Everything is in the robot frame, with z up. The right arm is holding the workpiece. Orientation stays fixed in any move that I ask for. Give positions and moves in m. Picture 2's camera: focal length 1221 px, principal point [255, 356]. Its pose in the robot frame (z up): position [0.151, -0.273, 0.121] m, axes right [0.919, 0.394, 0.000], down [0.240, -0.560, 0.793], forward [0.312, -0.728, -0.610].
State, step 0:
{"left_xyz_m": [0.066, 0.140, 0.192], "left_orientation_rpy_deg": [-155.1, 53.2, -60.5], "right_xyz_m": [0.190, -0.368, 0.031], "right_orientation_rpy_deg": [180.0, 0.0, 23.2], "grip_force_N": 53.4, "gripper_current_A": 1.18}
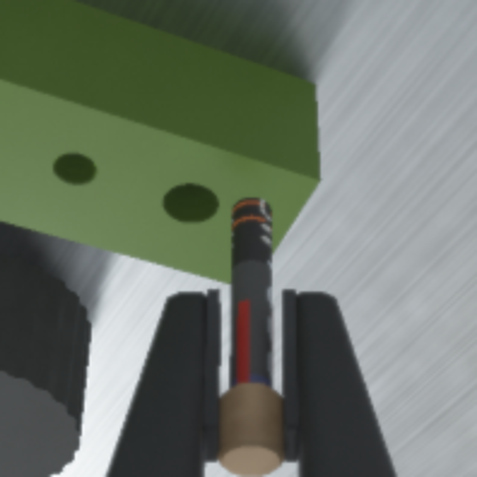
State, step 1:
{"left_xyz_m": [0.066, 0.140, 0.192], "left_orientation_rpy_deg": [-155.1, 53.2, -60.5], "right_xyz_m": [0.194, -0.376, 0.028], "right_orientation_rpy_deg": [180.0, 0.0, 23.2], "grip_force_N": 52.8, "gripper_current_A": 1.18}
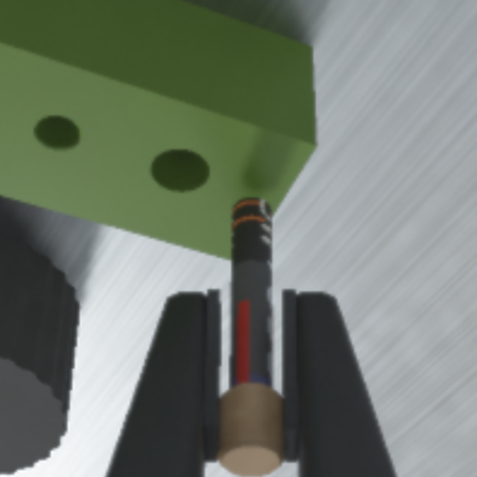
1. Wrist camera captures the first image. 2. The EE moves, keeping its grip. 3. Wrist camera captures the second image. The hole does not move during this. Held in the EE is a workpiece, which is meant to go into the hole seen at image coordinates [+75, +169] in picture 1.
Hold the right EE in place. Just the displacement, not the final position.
[0.000, 0.000, 0.000]
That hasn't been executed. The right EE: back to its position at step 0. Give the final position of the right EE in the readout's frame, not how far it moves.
[0.190, -0.368, 0.031]
